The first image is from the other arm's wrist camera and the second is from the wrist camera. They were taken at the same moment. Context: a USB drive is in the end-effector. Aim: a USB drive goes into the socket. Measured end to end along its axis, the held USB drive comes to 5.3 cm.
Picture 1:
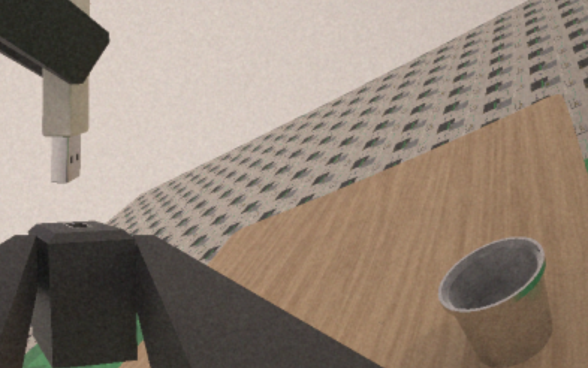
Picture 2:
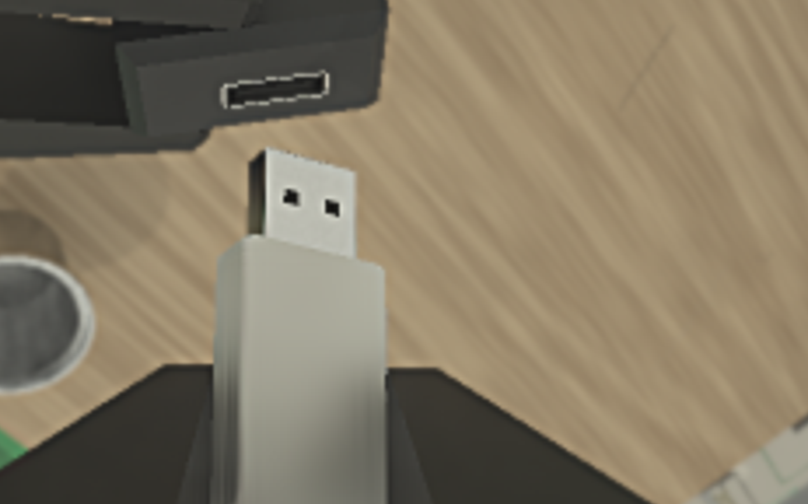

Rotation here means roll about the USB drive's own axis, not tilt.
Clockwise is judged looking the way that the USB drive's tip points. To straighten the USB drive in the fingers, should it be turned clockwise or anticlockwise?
anticlockwise
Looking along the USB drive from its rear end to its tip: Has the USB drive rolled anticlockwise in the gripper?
no
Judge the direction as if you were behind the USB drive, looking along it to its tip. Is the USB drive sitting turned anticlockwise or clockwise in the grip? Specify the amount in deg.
clockwise, 29 deg
